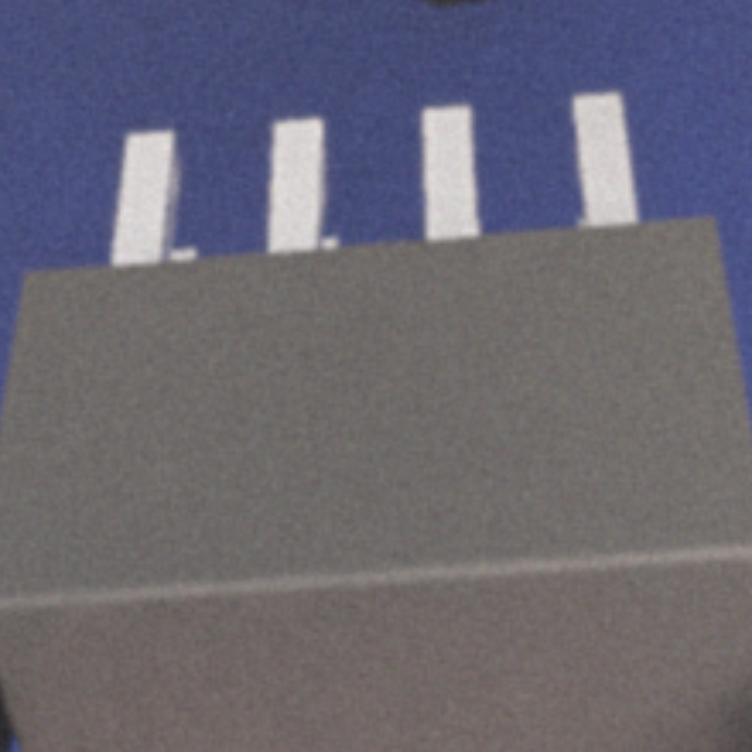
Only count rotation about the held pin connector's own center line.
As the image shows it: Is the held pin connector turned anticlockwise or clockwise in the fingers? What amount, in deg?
Anticlockwise, 6 deg
